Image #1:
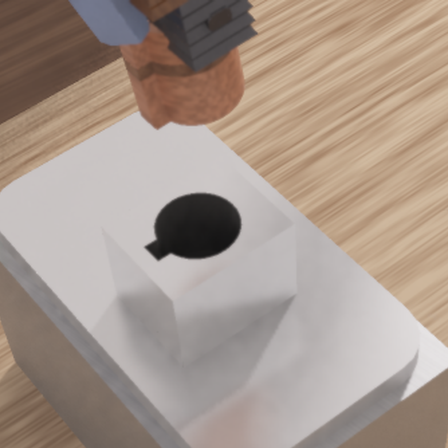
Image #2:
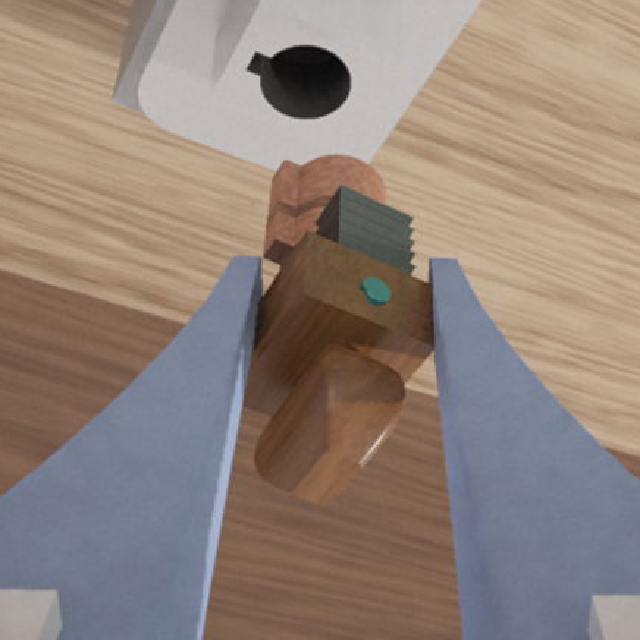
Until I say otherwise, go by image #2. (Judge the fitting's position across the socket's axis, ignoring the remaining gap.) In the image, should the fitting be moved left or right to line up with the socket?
Left

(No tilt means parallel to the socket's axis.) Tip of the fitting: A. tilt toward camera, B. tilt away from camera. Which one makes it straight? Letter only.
A

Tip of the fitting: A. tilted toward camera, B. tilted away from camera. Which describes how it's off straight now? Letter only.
B

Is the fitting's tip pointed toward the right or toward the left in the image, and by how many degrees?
Toward the right, 2°

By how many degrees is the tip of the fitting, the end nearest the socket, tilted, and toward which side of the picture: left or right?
2° to the right
